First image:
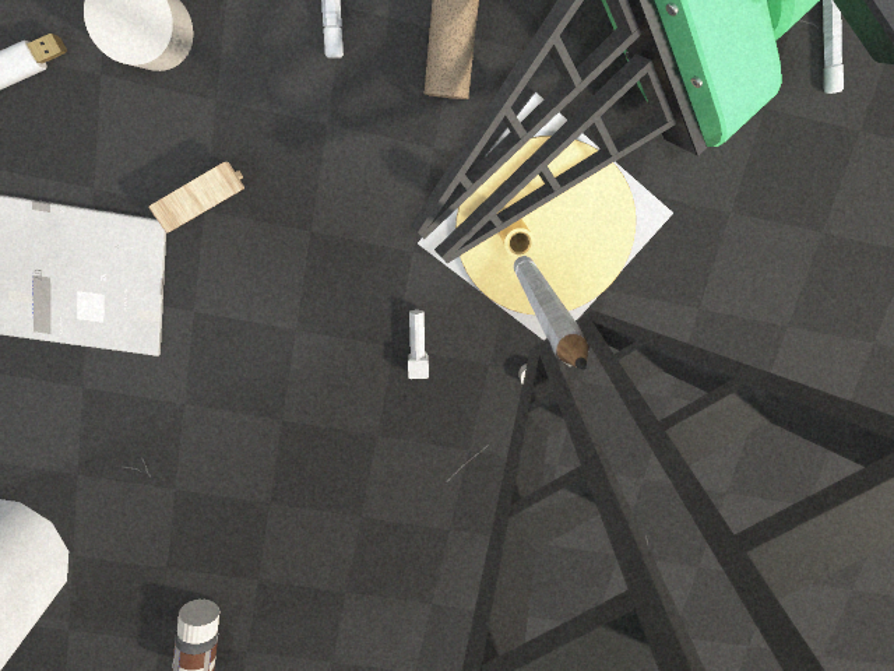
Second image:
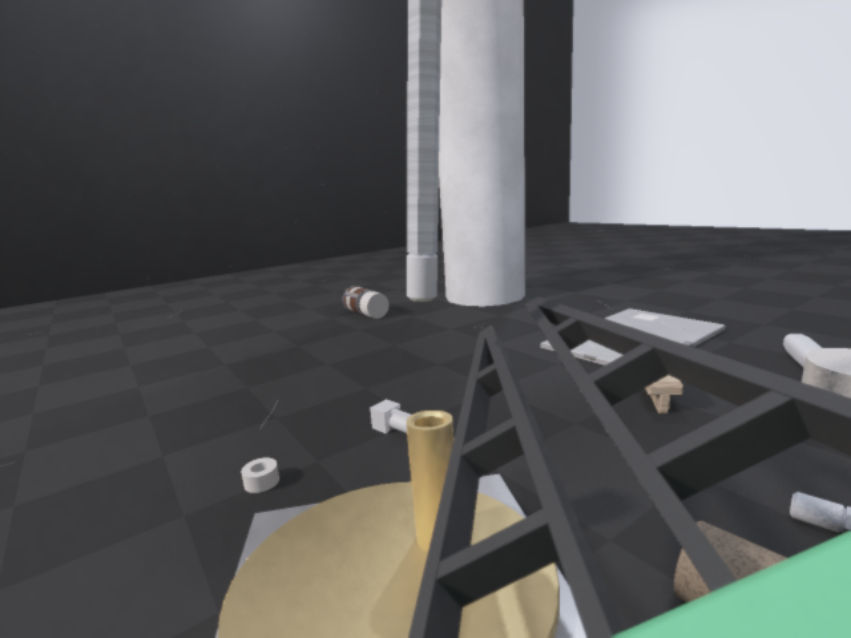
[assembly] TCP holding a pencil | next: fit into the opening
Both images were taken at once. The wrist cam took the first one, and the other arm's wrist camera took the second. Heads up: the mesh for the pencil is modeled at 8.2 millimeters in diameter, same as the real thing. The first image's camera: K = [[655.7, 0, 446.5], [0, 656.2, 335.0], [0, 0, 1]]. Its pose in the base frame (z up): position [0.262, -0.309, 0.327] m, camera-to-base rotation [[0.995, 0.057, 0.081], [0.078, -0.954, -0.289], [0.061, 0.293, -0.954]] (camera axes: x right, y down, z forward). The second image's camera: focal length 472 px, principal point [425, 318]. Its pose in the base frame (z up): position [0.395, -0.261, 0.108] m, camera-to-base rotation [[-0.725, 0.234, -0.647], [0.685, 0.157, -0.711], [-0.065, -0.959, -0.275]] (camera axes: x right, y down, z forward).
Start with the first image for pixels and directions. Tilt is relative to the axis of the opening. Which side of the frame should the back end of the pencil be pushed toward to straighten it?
Right
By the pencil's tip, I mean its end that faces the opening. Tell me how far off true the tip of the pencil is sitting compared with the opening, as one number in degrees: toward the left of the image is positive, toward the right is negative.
-1.8°
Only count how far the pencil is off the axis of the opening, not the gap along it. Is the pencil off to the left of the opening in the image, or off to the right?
It's off to the left.
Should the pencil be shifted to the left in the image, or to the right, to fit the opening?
It should be shifted to the right.
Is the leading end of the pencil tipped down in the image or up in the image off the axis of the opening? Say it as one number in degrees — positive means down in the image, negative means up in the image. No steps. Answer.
5.3
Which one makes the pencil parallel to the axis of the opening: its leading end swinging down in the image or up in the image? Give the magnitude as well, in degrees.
5.3° up
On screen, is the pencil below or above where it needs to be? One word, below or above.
below
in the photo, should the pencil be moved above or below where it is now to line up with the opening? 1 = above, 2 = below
1
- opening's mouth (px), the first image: [519, 243]
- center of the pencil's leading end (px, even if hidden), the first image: [523, 265]
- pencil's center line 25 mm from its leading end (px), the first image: [530, 277]
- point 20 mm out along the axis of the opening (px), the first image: [525, 254]
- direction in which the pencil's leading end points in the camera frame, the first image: [0.02, -0.26, 0.96]
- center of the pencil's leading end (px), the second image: [421, 299]
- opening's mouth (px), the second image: [429, 419]
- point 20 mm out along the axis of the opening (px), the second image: [423, 351]
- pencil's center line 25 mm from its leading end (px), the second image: [422, 205]
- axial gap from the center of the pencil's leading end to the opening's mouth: 34.0 mm
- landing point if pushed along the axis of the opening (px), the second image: [431, 415]
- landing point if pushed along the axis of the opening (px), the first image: [514, 246]
